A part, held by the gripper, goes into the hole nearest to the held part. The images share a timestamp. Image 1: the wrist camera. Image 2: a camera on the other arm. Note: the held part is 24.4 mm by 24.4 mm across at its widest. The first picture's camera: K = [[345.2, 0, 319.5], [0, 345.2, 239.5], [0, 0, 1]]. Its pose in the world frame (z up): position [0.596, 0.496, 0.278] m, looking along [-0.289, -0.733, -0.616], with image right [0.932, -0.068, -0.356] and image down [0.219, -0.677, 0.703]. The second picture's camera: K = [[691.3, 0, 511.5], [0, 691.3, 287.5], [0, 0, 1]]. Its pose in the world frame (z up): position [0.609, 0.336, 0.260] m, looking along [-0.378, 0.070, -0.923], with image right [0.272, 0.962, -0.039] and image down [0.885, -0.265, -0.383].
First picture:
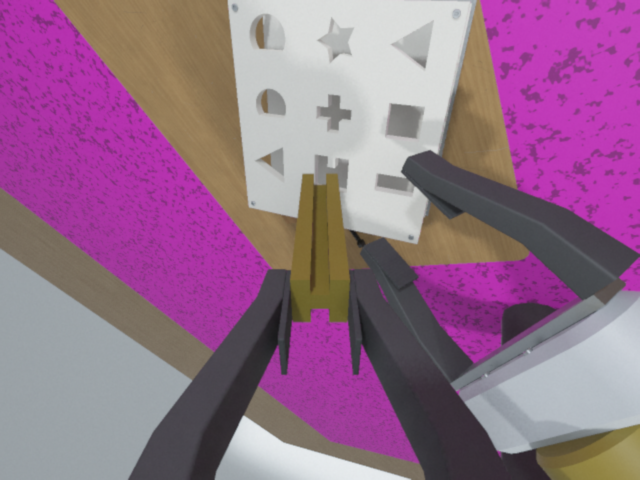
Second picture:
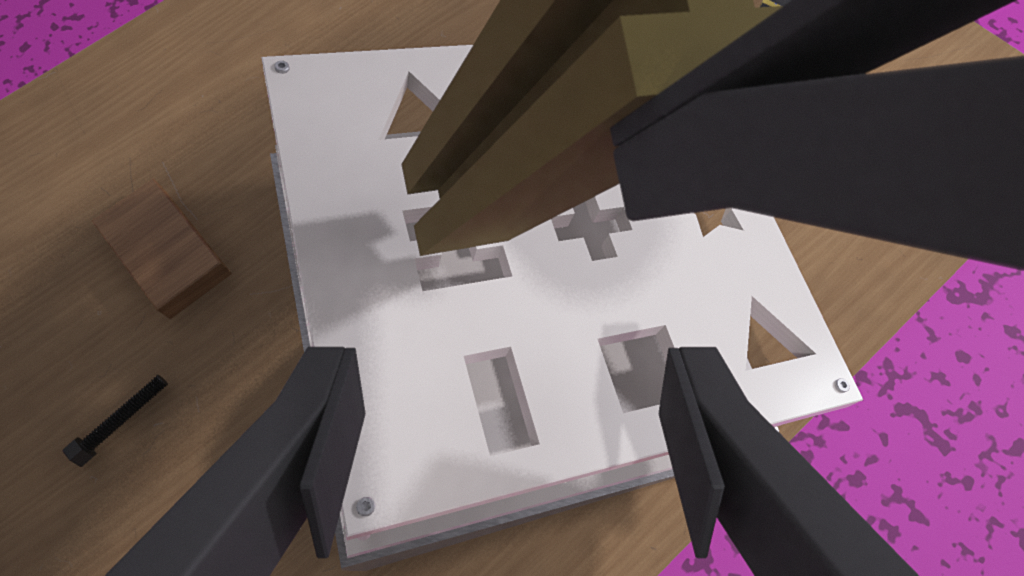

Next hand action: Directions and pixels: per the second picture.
Tilt the part's tail end 10 deg left and 19 deg to the far side, pivoting on its tip. Shift the part 0.3 cm right and 0.1 cm to the far side. Then slide it straight in.
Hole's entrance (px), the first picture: [330, 174]
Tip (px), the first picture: [319, 189]
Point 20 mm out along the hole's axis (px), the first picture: [321, 184]
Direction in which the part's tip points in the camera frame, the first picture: [0.00, -0.54, 0.84]
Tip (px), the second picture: [455, 203]
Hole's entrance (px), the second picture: [457, 243]
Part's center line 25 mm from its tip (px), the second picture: [480, 180]
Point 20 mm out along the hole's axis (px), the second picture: [467, 206]
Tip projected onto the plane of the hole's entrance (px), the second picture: [445, 244]
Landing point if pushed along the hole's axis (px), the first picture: [330, 178]
